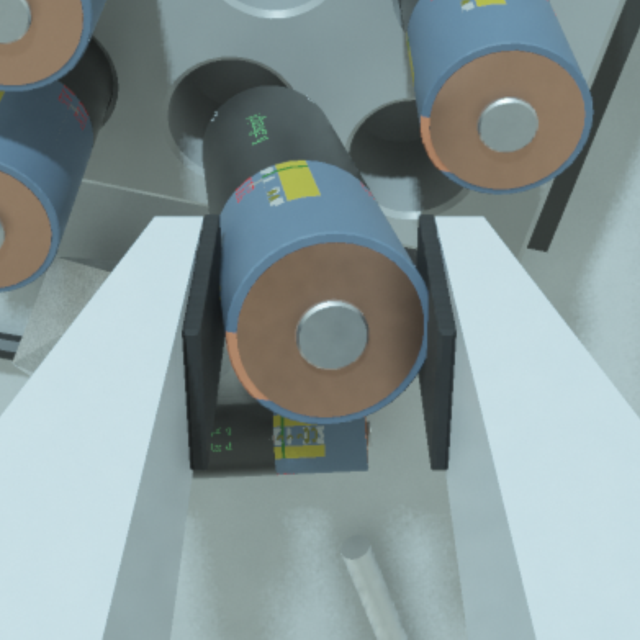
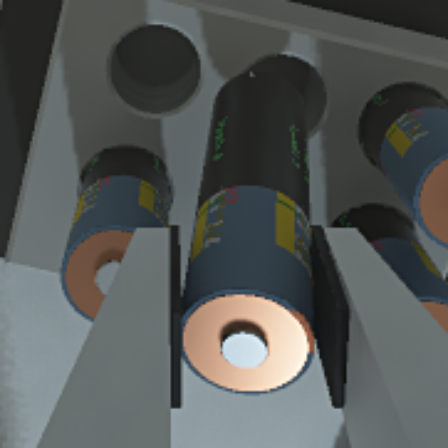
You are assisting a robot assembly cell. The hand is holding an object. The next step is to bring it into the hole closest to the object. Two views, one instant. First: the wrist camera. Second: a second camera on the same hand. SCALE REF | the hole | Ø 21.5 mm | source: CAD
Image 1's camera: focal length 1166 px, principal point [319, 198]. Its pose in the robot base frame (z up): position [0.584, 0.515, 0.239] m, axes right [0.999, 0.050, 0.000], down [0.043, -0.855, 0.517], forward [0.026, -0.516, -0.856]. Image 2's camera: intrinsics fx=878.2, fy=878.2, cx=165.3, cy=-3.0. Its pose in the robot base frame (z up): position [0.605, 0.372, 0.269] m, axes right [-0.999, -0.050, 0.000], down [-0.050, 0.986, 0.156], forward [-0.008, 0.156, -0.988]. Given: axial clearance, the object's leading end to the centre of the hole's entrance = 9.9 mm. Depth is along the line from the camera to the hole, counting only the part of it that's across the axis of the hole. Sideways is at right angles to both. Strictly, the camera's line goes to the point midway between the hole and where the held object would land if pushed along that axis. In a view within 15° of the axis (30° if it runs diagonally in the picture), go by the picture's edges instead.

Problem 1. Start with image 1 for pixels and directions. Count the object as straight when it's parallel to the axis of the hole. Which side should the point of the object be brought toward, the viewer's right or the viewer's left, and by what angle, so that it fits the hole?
The viewer's right, 6°
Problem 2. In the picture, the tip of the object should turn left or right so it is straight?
right
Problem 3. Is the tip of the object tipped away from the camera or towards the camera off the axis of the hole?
Away
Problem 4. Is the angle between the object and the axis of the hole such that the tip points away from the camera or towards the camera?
Away
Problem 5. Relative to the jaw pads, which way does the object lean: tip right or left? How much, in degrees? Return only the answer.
Left, 7°
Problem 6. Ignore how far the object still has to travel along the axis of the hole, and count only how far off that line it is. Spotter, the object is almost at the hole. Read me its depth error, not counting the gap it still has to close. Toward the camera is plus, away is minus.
+0.8 mm
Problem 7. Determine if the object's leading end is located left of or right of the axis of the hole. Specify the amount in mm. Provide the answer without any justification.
Right, 6.3 mm
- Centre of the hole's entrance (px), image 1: [232, 121]
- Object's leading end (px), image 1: [269, 151]
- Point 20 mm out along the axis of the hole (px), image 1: [224, 183]
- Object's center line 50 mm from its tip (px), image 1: [307, 262]
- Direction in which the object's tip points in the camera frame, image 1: [-0.13, -0.30, 0.95]
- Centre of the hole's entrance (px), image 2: [281, 100]
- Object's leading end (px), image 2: [259, 112]
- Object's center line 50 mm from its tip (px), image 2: [250, 258]
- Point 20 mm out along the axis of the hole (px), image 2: [294, 125]
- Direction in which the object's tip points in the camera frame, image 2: [0.13, -0.38, 0.91]
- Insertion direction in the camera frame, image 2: [0.00, -0.16, 0.99]
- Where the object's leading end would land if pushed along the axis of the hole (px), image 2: [255, 100]
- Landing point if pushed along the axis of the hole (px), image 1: [271, 121]
